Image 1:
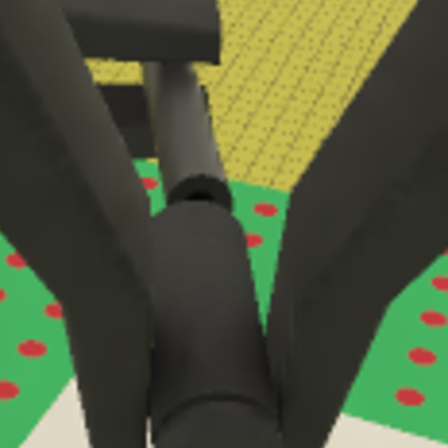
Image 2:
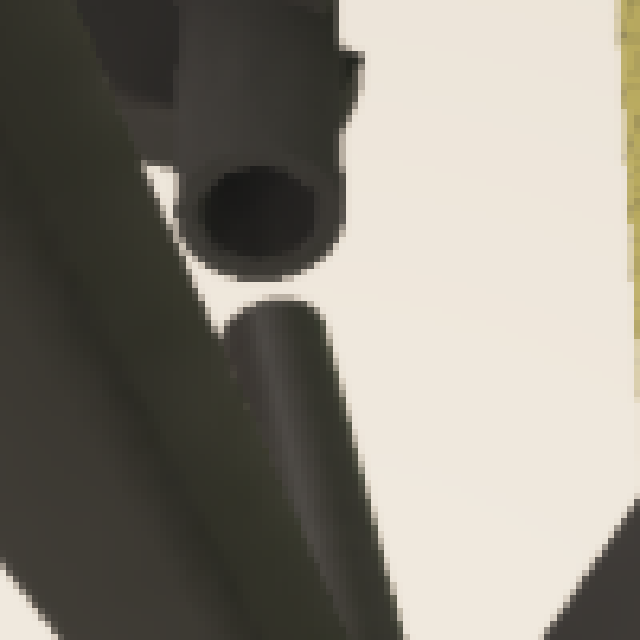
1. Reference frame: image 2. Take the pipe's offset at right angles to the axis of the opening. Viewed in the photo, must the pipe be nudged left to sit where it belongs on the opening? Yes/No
Yes
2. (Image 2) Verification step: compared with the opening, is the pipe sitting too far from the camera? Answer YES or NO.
YES
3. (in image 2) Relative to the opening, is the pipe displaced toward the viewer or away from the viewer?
Away from the viewer
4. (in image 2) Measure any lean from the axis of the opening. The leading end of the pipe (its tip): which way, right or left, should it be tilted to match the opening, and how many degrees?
Right, 10°
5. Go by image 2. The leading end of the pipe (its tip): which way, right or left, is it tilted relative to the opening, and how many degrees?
Left, 10°
